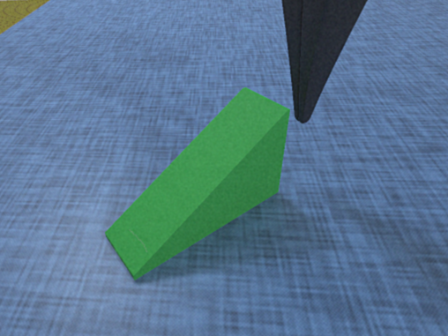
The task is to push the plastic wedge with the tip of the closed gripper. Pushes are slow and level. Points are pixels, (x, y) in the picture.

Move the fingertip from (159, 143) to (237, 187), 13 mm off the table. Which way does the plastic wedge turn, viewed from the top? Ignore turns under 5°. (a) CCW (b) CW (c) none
b
